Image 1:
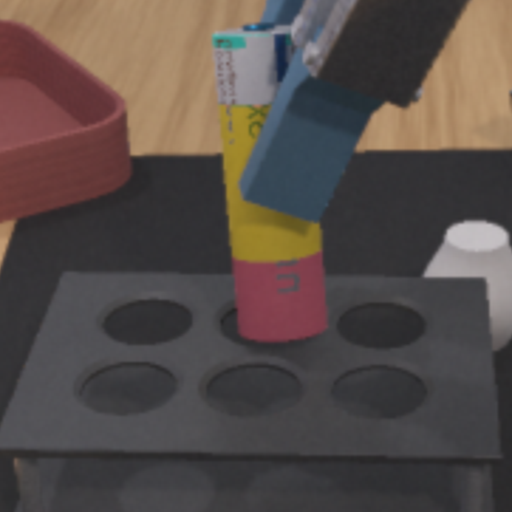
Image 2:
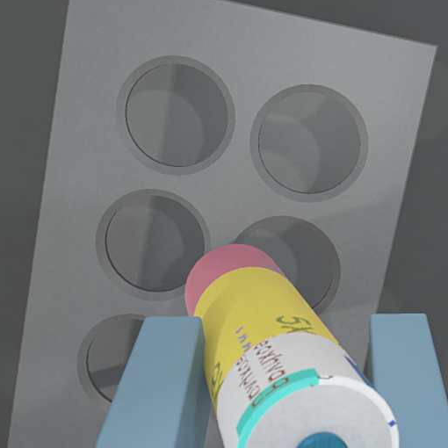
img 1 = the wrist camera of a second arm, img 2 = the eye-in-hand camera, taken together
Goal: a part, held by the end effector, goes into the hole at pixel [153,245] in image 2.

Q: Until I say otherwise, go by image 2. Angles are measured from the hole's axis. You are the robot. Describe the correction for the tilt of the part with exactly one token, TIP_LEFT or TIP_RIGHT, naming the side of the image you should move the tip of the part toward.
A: TIP_RIGHT
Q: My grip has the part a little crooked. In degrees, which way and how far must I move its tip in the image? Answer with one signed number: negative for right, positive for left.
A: -16.5°
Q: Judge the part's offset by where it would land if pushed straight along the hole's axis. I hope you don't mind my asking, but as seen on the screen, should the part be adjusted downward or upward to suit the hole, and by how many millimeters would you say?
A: Upward, 9 mm
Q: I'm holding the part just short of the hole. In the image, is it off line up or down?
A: down
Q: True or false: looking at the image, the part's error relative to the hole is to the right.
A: True
